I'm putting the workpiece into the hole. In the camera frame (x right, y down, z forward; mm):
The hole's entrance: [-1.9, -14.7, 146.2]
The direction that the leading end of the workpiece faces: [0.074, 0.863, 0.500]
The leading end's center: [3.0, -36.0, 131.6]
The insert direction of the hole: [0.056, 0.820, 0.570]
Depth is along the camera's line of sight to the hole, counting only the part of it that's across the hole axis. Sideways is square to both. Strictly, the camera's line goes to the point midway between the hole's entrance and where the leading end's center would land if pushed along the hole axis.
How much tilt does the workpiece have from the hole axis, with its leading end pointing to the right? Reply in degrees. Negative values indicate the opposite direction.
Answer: +1
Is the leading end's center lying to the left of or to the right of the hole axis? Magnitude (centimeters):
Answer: 0.6 cm right
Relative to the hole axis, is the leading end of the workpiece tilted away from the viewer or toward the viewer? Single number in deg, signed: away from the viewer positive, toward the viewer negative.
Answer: -5
